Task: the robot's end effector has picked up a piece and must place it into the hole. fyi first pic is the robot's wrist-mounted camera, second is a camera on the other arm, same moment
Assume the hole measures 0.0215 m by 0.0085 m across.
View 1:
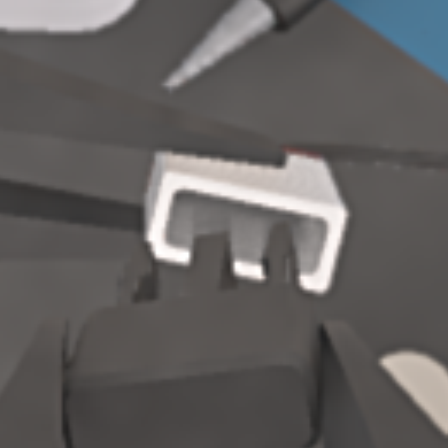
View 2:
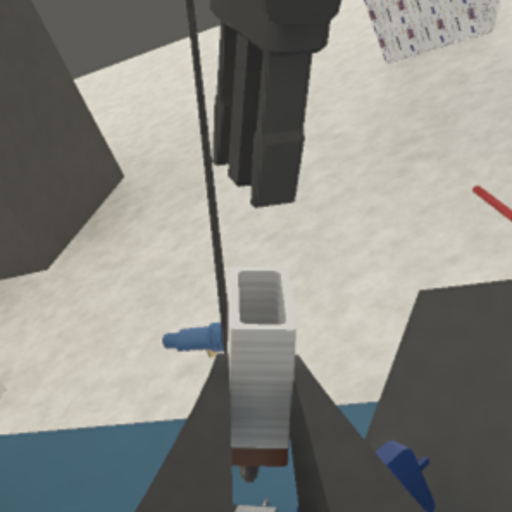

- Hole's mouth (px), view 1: [245, 232]
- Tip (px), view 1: [216, 261]
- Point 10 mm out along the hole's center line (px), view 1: [250, 254]
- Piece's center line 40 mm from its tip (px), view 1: [191, 393]
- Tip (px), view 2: [252, 181]
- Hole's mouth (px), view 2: [261, 296]
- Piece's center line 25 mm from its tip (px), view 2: [264, 33]
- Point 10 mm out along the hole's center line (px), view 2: [262, 248]
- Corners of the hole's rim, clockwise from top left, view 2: [237, 270], [280, 270], [287, 324], [239, 324]
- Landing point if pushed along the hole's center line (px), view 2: [247, 310]
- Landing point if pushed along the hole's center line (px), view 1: [208, 205]

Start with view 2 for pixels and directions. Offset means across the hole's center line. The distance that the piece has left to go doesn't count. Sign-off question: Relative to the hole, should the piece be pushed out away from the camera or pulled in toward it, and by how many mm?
Out away from the camera, 6 mm

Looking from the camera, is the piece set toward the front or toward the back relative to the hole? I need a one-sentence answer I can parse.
It is set toward the front.

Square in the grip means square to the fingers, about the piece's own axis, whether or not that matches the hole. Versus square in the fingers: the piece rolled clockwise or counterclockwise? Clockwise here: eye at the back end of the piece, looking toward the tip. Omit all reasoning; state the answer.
Counterclockwise

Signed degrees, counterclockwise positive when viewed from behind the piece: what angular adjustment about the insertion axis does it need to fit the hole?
-23

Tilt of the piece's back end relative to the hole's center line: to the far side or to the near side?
Near side

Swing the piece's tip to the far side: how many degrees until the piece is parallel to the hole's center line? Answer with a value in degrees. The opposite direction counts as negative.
-5

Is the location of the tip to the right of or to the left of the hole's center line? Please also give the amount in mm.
Left, 2 mm

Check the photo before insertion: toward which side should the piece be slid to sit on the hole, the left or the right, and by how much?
The right, 2 mm
